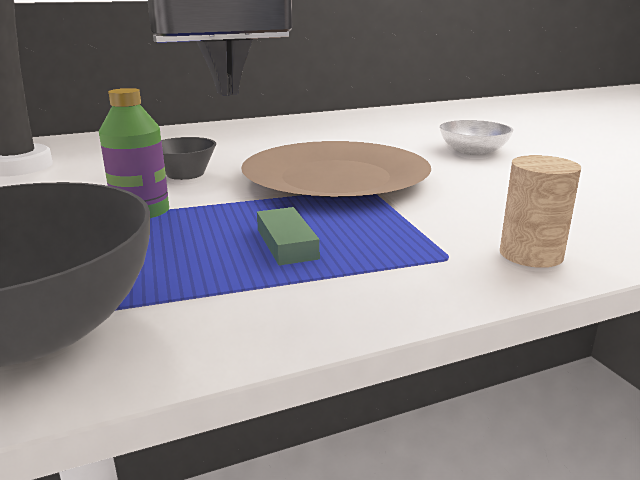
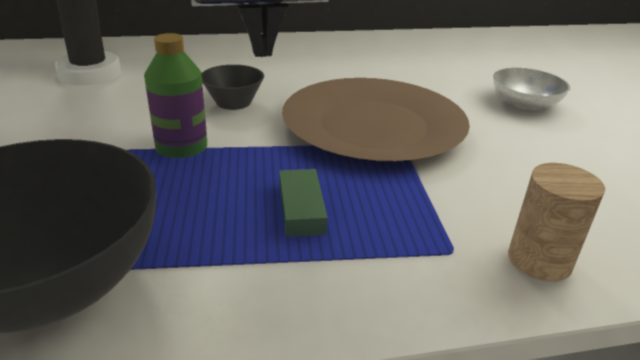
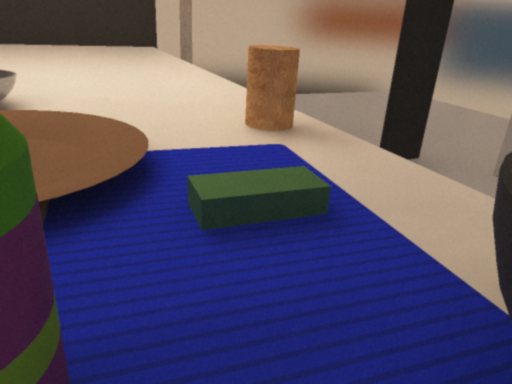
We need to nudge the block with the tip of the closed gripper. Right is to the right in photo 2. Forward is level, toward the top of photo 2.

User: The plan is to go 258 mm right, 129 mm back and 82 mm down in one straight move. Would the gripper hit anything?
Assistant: Yes
